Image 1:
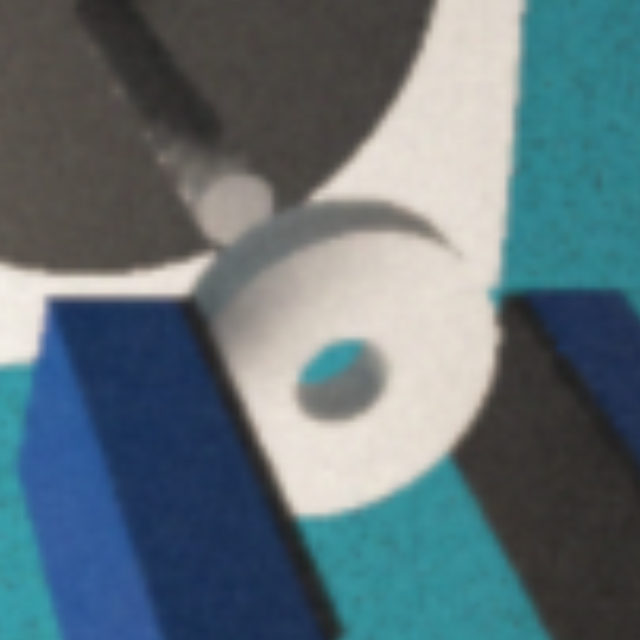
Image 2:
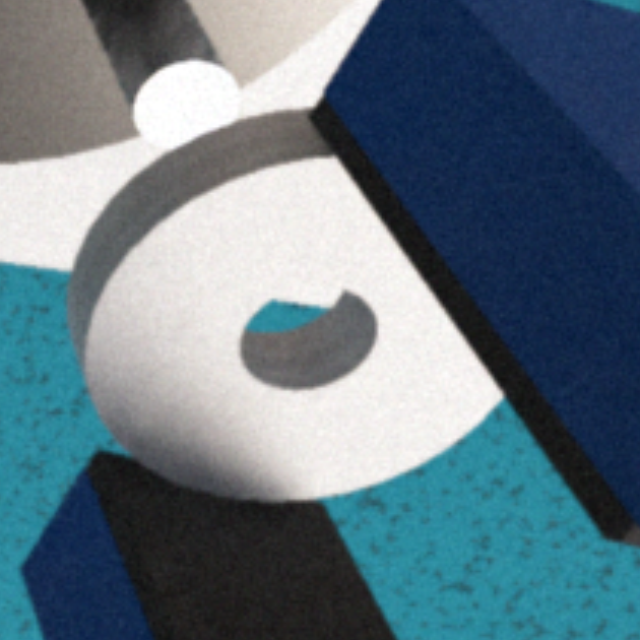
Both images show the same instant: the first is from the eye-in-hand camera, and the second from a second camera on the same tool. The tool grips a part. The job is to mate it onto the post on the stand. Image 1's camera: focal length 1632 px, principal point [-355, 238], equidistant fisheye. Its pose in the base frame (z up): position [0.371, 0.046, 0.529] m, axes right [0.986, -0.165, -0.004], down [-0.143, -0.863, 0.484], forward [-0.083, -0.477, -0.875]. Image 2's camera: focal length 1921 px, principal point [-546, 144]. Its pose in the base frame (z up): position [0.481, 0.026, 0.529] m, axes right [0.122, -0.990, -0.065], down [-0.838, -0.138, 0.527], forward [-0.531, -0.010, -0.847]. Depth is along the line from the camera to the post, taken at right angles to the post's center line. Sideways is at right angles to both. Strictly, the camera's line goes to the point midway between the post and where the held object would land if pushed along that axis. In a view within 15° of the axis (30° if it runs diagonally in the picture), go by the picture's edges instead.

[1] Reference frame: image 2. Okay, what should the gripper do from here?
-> It's lined up and straight, so push it straight on.
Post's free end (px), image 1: [236, 209]
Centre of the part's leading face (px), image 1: [318, 340]
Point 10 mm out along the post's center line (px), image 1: [270, 262]
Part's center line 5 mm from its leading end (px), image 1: [339, 374]
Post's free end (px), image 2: [186, 105]
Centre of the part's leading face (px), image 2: [279, 282]
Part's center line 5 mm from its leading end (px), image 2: [303, 328]
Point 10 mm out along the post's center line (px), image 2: [222, 177]
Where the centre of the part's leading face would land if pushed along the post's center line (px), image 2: [189, 105]
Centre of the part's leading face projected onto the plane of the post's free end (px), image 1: [236, 211]

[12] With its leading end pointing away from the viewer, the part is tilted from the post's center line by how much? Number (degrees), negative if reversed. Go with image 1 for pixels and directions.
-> 0
